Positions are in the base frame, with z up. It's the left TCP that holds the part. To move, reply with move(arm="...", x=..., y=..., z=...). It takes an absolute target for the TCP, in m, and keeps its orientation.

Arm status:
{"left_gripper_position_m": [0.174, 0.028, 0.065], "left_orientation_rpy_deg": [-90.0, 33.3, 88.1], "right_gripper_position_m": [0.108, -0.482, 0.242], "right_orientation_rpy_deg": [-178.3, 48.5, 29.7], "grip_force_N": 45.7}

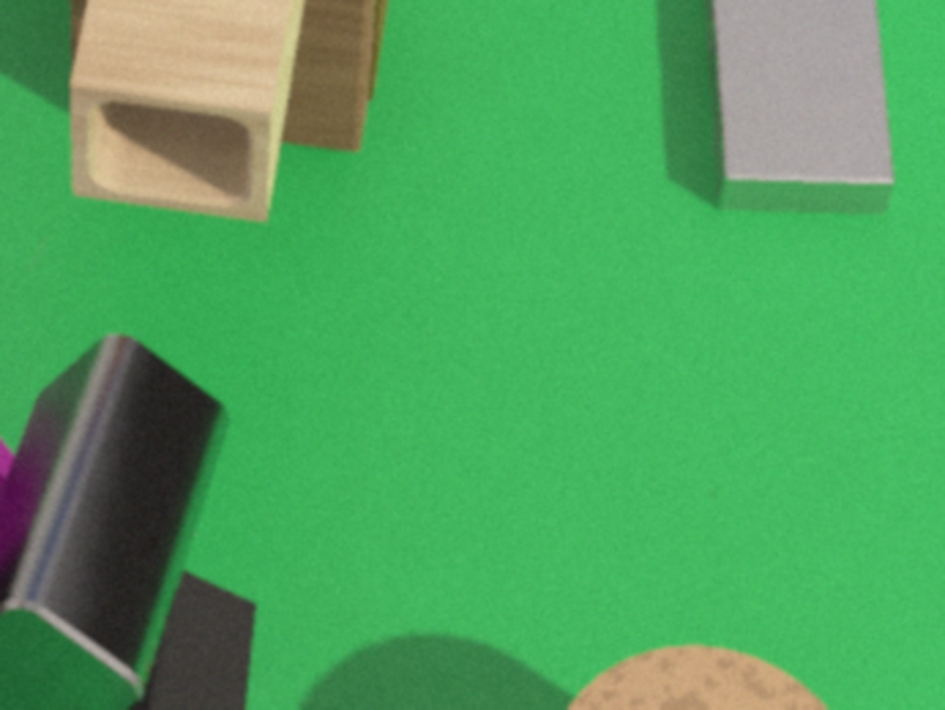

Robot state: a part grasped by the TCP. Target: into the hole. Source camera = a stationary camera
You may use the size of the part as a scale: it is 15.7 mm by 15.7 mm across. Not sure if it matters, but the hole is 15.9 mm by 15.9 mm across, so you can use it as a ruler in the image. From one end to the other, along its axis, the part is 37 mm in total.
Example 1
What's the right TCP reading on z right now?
0.242
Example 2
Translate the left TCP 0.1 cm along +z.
move(arm="left", x=0.174, y=0.028, z=0.066)
